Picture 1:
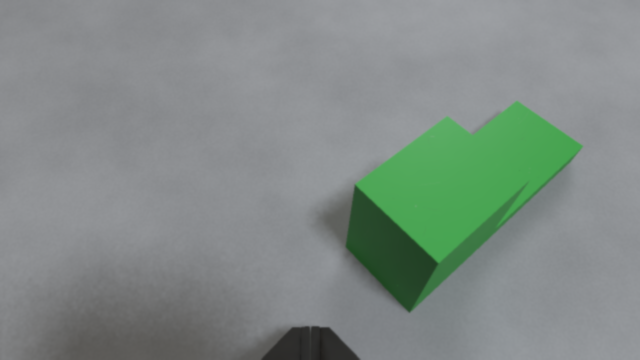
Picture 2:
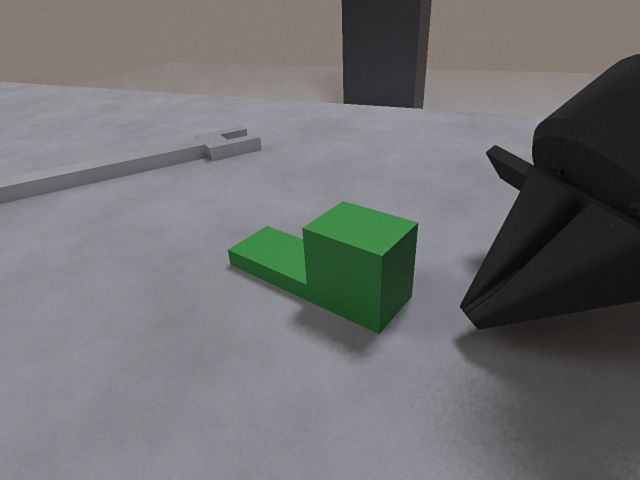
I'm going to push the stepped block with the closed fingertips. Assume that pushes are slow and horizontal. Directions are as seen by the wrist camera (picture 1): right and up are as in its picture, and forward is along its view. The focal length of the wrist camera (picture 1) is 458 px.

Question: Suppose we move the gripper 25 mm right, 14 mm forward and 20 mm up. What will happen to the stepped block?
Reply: It slides along with almost no turn.

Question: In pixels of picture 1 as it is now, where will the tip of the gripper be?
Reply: [394, 251]
